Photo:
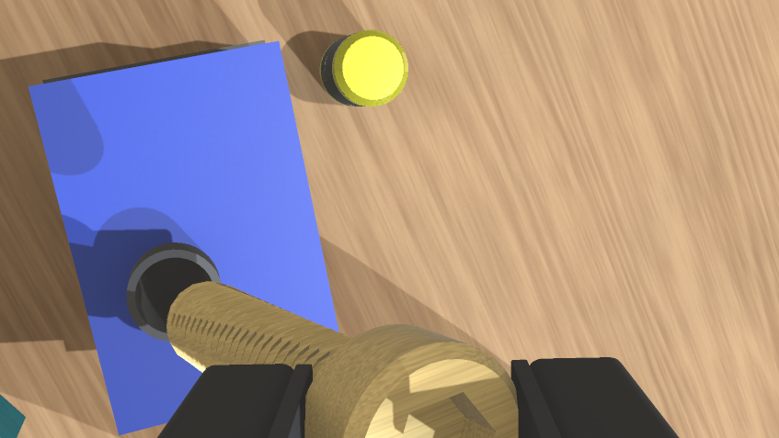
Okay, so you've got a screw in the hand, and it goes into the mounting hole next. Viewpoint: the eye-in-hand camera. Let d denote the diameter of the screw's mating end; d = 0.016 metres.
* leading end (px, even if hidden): (206, 321)
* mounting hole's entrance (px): (175, 295)
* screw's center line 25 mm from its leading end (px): (257, 350)
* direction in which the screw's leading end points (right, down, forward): [-0.50, -0.10, 0.86]
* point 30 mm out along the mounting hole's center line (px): (176, 329)
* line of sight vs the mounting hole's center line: 12°
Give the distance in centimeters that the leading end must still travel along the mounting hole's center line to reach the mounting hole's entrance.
Can't tell exactly when looking along the axis: about 2.00 to 4.10 cm. A side view would settle it.
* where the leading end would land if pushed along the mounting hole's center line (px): (200, 291)
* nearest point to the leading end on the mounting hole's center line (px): (176, 327)
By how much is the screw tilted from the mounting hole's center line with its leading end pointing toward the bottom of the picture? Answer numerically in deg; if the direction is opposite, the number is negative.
1
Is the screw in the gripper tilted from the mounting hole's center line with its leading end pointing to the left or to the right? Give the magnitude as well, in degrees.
17° left
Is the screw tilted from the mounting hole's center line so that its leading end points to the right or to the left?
left
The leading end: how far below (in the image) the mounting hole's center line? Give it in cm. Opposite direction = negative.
-0.07
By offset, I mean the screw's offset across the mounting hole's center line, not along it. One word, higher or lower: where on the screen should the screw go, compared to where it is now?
lower
